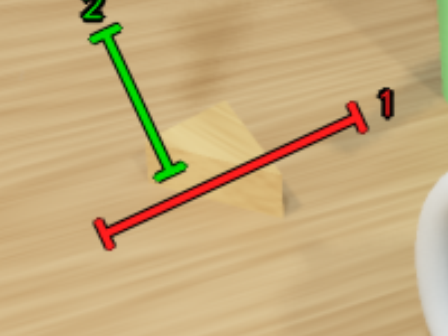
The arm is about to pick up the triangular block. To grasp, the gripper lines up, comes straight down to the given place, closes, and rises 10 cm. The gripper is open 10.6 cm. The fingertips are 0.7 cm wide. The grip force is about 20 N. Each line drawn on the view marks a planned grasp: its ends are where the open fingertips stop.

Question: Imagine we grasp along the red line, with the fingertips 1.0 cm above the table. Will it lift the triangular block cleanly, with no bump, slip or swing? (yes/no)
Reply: yes
